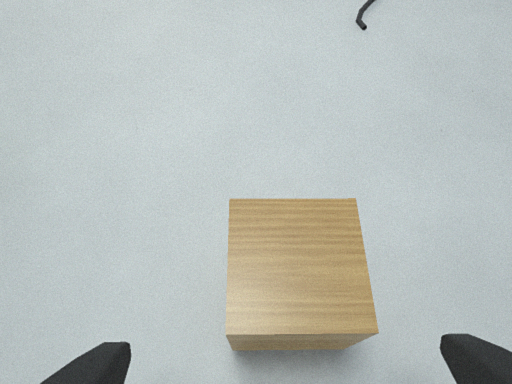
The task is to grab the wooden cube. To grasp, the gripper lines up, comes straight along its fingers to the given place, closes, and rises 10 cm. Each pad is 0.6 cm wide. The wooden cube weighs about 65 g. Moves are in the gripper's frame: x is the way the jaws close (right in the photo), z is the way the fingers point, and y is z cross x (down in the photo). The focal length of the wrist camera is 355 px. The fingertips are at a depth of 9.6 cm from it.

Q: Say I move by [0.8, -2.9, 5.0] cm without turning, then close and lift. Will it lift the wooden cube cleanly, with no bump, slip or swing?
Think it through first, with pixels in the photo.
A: Open fingertips: [185, 195] and [403, 191]
Their height above the table: 4.6 cm
Way in: clear.
The fingers overlap it by 0.6 cm from their tips.
Width at the pads: 4.7 cm
Once gripped, the pads press on it head-on.
Weight: about 65 g
Center of mass: [290, 279]
The pads can hold that.
Answer: Yes
